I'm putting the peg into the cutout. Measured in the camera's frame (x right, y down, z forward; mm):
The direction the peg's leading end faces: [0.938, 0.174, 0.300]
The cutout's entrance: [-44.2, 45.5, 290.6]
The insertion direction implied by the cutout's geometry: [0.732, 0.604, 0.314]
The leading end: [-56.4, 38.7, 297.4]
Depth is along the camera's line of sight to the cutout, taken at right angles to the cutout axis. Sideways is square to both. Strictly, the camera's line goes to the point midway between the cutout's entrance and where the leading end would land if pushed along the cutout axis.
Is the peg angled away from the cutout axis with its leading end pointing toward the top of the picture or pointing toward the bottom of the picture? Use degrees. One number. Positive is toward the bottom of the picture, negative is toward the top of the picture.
-27
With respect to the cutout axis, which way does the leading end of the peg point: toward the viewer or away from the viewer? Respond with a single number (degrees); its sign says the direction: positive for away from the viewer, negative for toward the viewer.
-5
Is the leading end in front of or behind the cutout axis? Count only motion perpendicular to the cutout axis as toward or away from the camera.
Behind
